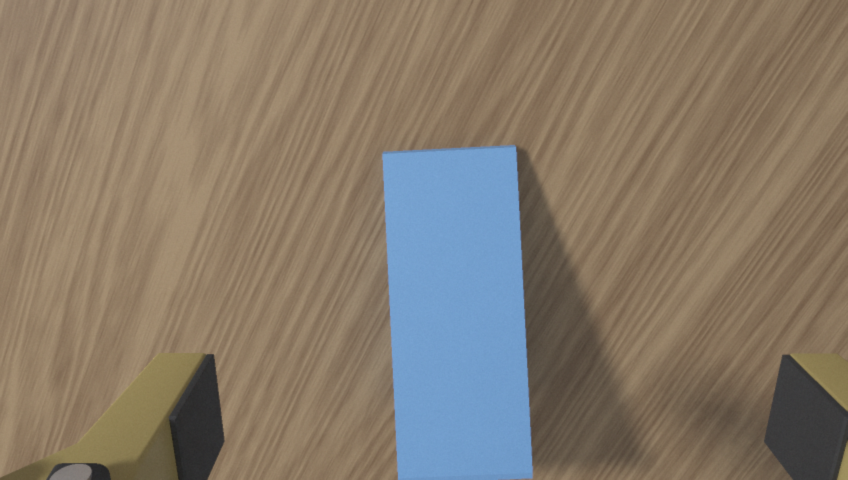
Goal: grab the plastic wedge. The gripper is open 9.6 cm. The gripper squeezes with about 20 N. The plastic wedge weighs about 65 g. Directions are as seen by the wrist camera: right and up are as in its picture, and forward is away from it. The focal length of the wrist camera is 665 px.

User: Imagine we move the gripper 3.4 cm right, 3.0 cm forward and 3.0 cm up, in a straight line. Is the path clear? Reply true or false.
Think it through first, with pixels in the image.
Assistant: Path of the gripper's tip: [496, 398] to [634, 227]
Height above the table: 9.6 cm to 5.7 cm
Nothing is in the way.
Answer: true

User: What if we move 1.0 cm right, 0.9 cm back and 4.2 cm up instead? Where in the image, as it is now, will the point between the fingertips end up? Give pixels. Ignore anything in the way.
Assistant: [562, 149]

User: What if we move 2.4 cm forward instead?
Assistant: [483, 371]

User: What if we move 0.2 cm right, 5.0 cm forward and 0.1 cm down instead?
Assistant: [483, 355]
